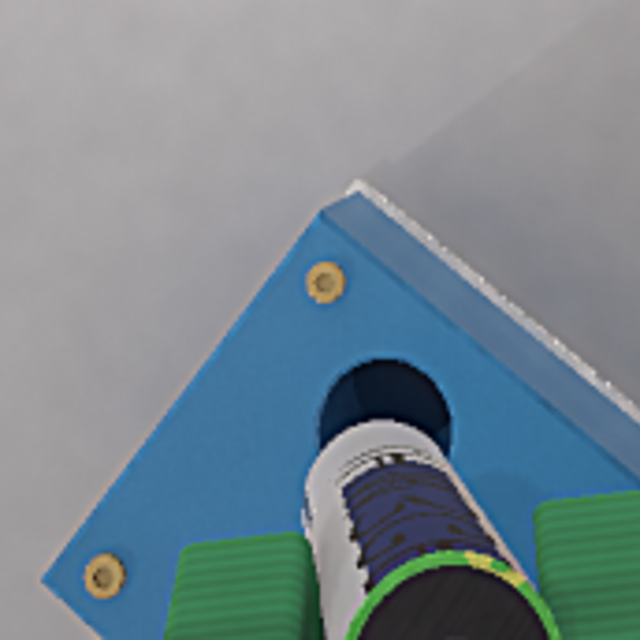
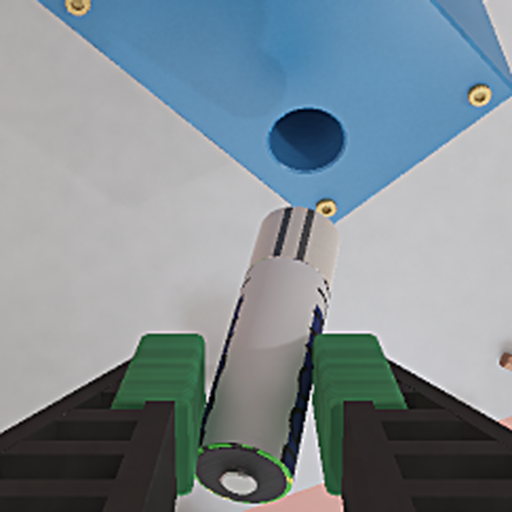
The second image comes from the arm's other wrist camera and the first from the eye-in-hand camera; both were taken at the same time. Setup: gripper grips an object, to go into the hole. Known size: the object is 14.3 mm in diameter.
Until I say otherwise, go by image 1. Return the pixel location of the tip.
(379, 504)

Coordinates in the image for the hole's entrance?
(385, 431)

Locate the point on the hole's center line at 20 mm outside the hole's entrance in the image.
(365, 474)

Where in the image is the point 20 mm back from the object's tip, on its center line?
(402, 558)

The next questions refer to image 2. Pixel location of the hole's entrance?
(306, 141)

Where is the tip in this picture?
(299, 236)

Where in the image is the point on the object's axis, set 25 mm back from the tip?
(273, 341)

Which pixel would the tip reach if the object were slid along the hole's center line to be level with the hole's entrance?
(294, 139)

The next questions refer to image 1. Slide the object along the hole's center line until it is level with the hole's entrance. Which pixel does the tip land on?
(407, 435)

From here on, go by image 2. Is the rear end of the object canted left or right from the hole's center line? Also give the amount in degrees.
left, 11.1°

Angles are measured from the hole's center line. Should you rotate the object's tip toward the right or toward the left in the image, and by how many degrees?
Toward the left, 11.1°

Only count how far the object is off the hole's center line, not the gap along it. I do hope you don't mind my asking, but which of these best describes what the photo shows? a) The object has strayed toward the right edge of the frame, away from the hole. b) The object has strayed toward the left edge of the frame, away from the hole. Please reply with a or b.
b

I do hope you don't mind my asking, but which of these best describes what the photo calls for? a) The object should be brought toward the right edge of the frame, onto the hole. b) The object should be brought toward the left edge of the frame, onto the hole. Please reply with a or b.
a

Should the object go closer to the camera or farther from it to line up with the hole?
Farther

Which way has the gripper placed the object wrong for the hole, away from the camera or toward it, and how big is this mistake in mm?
Toward the camera, 0.8 mm.
